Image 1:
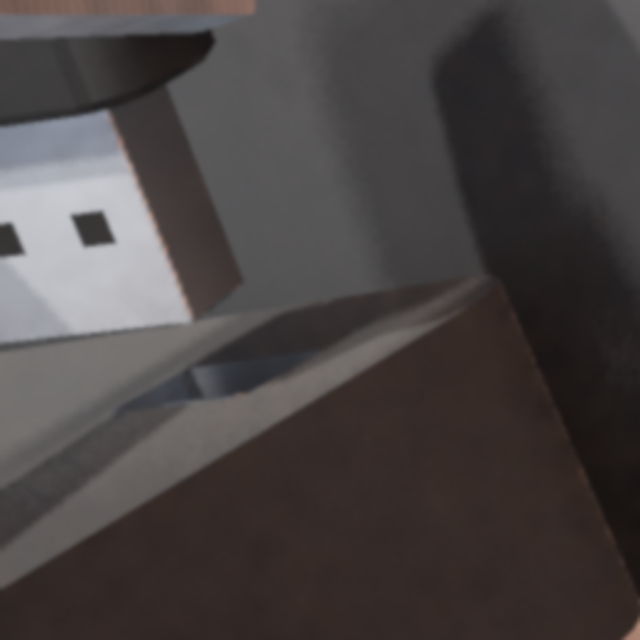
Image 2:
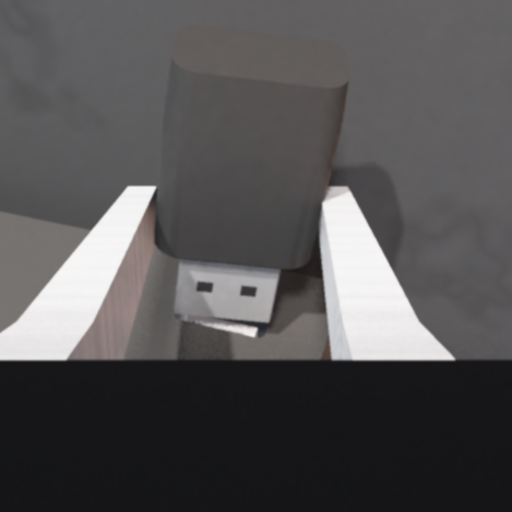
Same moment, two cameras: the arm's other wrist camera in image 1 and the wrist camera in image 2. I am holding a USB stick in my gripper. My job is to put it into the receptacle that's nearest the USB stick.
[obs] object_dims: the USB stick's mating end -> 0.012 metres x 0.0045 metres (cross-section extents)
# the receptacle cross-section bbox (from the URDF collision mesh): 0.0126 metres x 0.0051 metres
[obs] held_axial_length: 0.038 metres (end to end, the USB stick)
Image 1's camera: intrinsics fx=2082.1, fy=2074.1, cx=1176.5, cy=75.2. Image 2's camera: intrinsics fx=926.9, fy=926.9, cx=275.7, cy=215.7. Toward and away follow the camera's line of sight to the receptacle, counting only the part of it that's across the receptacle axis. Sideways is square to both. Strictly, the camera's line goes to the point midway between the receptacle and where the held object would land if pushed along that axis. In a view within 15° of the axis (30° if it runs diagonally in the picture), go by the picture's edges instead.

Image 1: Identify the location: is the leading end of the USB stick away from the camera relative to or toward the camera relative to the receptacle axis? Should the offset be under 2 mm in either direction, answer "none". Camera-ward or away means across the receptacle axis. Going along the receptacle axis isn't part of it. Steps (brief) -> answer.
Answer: Image 1: tip at [121, 315], receptacle at [213, 381]
Image 2: tip at [222, 305], receptacle at [223, 314]
Let g be the gap along the axis, d the offset away from image 1's camera, and s the offset to the right in image 1
s ≈ -2.5 mm
In image 1 it looks 5.0 mm out along the axis: 0.98 g + 0.19 d = 5.0
In image 2 it looks -0.1 mm across the axis (right is positive): -0.63 d + 0.78 s = -0.1
Solving: g = 5.7 mm, d = -2.9 mm
Answer: toward

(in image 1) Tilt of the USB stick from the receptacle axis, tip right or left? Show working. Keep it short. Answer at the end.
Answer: Tip at [121, 315]
10 mm back along its center line: [45, 136]
If it were straight, that would be at [33, 136]
The difference has a component of 11.0 px right
At about 22.79 px/mm, that's 11.0 / 22.79 = 0.5 mm
Its tail end leans asin(0.5 / 10) = 3° that way, so its tip points left
Answer: left

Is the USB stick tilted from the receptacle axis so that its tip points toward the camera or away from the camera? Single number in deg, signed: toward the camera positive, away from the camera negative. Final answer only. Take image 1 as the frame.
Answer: -9

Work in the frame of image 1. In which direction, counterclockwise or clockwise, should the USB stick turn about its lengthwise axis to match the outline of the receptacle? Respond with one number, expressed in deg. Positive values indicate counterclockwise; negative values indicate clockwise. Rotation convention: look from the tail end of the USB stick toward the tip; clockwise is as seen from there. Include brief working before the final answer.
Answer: Across its tip, its midline runs from [22, 327] to [222, 304]
Matched to the receptacle, that would run from [50, 310] to [195, 321]
So it's rolled about 17° counterclockwise
Answer: -17

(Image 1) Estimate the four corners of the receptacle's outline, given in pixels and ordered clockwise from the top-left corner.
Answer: [106, 413], [187, 368], [323, 349], [243, 396]

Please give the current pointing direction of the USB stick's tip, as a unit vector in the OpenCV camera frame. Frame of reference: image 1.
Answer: [0.20, 0.92, 0.33]

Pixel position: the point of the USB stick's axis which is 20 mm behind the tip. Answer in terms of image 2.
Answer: [240, 189]

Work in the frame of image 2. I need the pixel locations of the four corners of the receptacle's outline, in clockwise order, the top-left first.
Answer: [186, 292], [274, 311], [262, 338], [172, 318]

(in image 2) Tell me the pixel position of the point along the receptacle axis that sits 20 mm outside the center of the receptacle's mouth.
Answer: [217, 196]

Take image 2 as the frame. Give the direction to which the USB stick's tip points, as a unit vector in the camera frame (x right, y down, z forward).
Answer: [-0.14, 0.72, 0.68]

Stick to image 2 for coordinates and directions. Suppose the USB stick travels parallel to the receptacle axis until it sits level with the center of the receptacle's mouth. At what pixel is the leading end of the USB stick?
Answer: [224, 336]

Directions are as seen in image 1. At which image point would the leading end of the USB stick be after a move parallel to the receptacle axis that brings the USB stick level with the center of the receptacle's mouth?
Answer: [168, 414]

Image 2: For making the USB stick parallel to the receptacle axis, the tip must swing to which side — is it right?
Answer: yes
